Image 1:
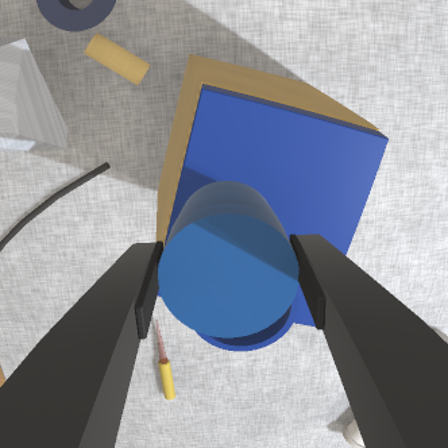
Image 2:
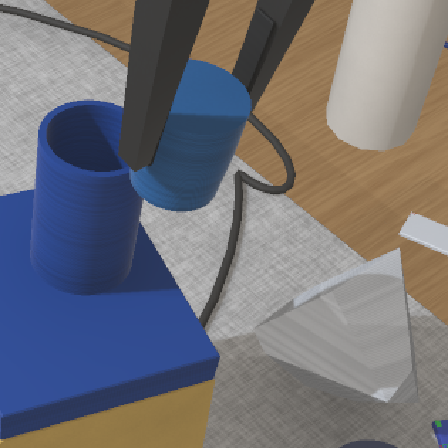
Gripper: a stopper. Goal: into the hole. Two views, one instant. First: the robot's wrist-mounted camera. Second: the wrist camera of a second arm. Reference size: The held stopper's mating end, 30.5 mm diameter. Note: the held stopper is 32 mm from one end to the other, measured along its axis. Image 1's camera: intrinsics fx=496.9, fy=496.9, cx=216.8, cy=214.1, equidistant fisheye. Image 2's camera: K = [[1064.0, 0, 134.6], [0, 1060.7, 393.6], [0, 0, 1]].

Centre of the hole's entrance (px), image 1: (242, 307)
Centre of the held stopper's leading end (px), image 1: (226, 225)
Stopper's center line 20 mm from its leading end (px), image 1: (227, 257)
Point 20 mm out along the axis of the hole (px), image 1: (246, 346)
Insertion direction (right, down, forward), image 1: [-0.01, -0.39, 0.92]
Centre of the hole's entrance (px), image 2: (96, 137)
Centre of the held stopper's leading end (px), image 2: (173, 180)
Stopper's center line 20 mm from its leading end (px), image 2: (186, 128)
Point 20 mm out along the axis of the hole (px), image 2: (102, 85)
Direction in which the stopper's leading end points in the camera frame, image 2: [-0.15, 0.58, 0.80]
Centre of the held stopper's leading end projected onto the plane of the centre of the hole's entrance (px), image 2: (171, 190)
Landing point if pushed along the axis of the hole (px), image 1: (226, 219)
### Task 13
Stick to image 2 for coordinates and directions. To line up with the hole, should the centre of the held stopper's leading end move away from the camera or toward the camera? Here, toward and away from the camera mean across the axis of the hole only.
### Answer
Away
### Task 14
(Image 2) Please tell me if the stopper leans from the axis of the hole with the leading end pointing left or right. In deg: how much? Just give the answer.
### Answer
Left, 1.5 deg
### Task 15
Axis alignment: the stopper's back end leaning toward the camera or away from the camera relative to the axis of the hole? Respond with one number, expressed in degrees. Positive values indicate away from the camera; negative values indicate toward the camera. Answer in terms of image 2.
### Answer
-0.5
